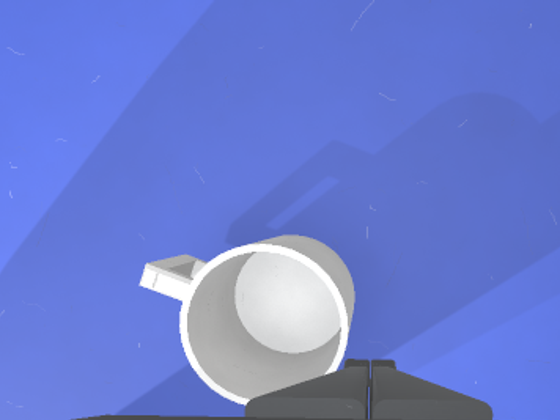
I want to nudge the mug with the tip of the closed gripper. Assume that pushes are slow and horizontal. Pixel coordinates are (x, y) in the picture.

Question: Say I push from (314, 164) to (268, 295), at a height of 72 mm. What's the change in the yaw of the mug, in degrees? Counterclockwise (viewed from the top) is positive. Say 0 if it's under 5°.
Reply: 0
